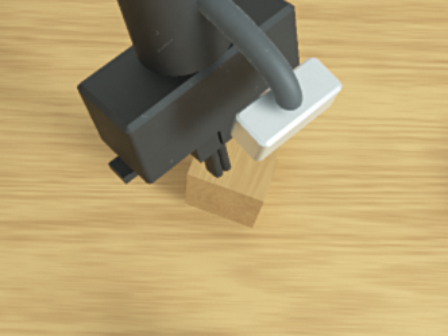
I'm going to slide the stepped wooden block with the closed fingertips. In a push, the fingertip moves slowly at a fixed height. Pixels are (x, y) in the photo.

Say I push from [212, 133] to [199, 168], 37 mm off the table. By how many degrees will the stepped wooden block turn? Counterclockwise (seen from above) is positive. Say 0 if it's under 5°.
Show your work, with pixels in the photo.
In the photo, it goes mostly down.
The center of mass is at [232, 173].
The push's line passes left of the center of mass.
Pushing down, left of the center of mass, turns it counterclockwise.
Answer: 26
